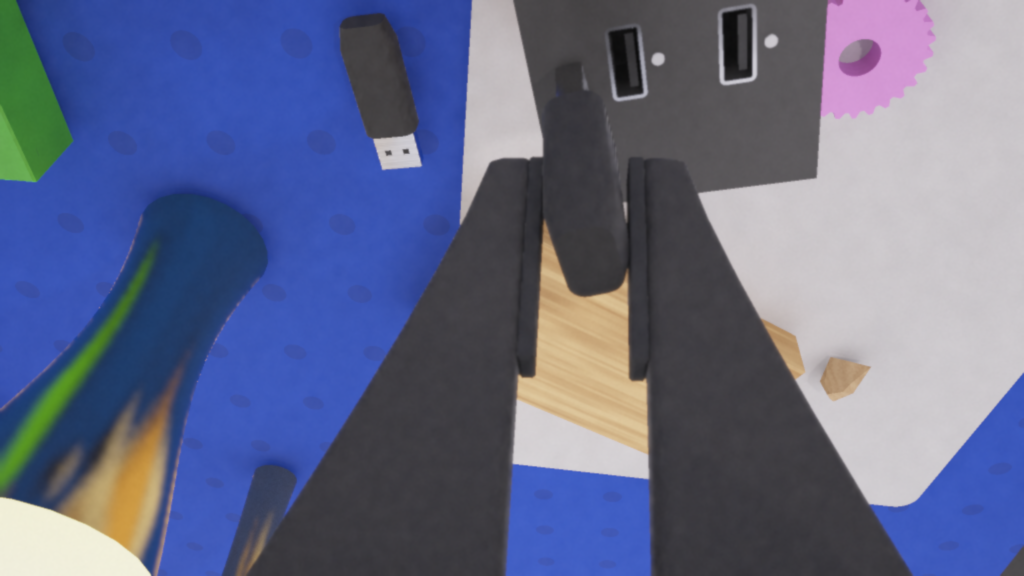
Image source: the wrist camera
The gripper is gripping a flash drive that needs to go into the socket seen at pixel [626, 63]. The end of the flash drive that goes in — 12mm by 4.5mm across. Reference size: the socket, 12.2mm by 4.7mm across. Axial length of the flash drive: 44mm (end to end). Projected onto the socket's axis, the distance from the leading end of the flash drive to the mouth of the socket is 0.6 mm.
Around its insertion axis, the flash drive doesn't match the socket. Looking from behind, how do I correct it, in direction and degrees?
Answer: Clockwise by 5.3°
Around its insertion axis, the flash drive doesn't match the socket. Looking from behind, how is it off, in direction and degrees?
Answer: Counter-clockwise by 5.3°
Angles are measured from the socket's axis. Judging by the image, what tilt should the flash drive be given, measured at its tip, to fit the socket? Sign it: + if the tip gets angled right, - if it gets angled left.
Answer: 2.9°
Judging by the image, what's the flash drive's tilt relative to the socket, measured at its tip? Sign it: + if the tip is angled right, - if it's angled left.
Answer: -2.9°
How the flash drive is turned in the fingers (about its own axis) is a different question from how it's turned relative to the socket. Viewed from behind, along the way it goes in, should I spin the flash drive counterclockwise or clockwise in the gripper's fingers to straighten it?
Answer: clockwise
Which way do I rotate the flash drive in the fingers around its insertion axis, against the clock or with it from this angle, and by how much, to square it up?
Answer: With the clock, 14.6°
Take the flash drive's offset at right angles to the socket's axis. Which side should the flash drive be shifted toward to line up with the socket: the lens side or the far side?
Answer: the lens side
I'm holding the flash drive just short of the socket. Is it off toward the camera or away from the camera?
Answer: It's off away from the camera.
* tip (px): x=576, y=95
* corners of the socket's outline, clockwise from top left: x=607, y=31, x=637, y=26, x=644, y=94, x=616, y=98
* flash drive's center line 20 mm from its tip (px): x=581, y=159
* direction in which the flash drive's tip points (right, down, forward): [0.02, -0.67, 0.74]
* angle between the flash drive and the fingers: 17.7 deg
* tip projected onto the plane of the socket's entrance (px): x=576, y=93
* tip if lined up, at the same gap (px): x=626, y=65
